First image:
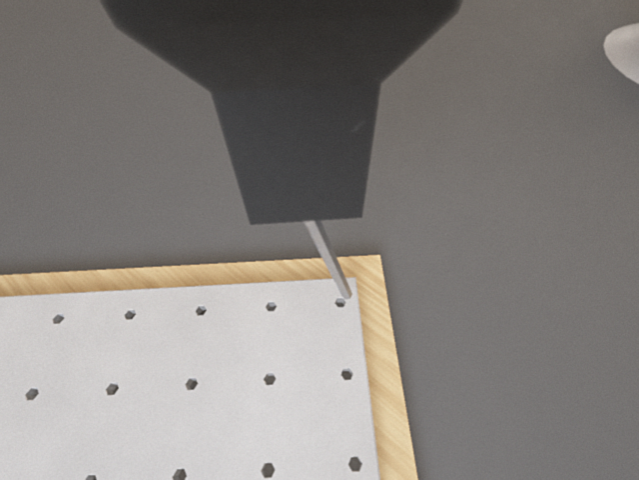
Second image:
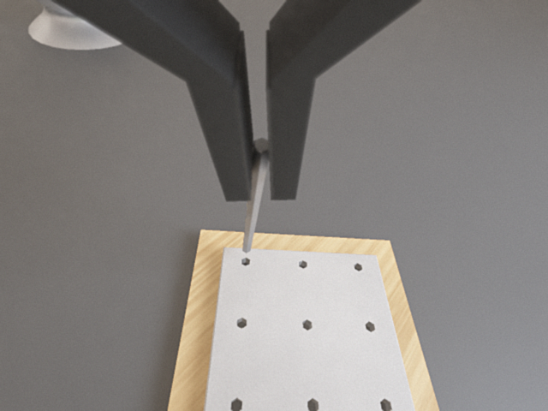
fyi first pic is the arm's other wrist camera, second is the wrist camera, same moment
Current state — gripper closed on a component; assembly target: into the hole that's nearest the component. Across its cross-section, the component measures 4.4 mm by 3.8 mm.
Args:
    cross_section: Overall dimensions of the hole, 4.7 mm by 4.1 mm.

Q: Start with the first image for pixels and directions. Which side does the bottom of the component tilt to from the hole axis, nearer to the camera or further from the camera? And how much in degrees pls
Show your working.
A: Bottom at (347, 294)
50 mm back along its center line: (317, 232)
If it were straight, that would be at (358, 224)
The difference has a component of 11.2 px nearer to the camera
At about 3.1 px/mm, that's 11.2 / 3.1 = 3.6 mm
Its top leans asin(3.6 / 50) = 4° that way, so its bottom points further from the camera
Answer: further, 4 degrees
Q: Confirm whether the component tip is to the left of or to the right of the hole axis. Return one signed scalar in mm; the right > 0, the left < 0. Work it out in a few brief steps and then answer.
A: Bottom at (347, 294), hole at (340, 302)
Gap along the axis ≈ 7.9 mm
Pushed straight in, it lands at (346, 302)
Its miss has a component of 5.5 px to the right
Scale that way ≈ 2.42 px/mm
Offset = 5.5 / 2.42 = 2.3 mm
Answer: 2.3
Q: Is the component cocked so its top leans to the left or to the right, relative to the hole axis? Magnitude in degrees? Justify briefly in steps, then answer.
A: Bottom at (347, 294)
50 mm back along its center line: (317, 232)
If it were straight, that would be at (358, 224)
The difference has a component of 39.4 px to the left
At about 3.7 px/mm, that's 39.4 / 3.7 = 10.6 mm
Its top leans asin(10.6 / 50) = 12° that way, so its bottom points to the right
Answer: left, 12 degrees
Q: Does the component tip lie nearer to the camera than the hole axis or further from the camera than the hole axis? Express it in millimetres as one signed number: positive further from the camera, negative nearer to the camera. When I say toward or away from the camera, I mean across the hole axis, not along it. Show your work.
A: The first image: bottom at (347, 294), hole at (340, 302)
The second image: bottom at (246, 249), hole at (245, 261)
Let g be the gap along the axis, d the offset away from the first image's camera, and s the offset to the right in the first image
s ≈ 2.3 mm
In the first image it looks 3.3 mm out along the axis: 0.36 g + 0.93 d - 0.02 s = 3.3
In the second image it looks 5.7 mm out along the axis: 0.47 g + 0.19 d + 0.86 s = 5.7
Solving: g = 7.7 mm, d = 0.6 mm
Answer: 0.6
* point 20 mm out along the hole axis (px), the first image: (342, 282)
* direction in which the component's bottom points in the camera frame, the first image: [0.23, 0.48, 0.85]
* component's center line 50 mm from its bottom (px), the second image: (253, 201)
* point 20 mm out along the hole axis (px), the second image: (247, 239)
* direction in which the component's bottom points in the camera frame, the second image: [-0.13, 0.43, 0.89]
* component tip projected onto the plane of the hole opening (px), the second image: (245, 257)
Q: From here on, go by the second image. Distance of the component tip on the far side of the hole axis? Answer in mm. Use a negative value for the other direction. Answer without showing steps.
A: 2.3
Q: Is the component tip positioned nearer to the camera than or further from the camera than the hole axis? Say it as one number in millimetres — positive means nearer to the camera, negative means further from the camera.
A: -2.3
